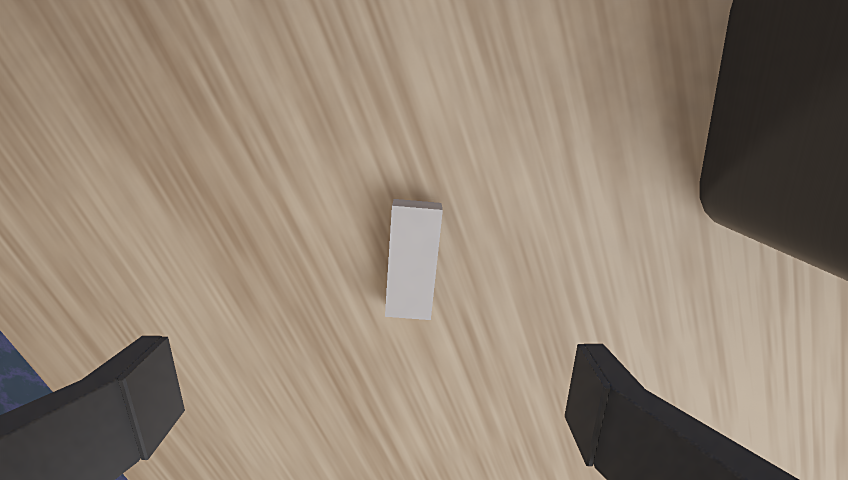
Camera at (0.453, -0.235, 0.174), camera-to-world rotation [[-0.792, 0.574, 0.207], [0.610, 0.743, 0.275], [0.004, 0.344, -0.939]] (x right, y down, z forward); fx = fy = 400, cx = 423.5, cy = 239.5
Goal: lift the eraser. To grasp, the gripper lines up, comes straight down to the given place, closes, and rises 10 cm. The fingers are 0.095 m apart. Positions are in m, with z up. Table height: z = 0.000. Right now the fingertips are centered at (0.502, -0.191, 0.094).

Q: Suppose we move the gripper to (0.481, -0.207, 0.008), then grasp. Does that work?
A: Yes.

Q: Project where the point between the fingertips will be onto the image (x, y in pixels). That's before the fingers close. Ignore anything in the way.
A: (410, 192)

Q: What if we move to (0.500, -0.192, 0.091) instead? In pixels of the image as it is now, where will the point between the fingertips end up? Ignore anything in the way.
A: (377, 364)
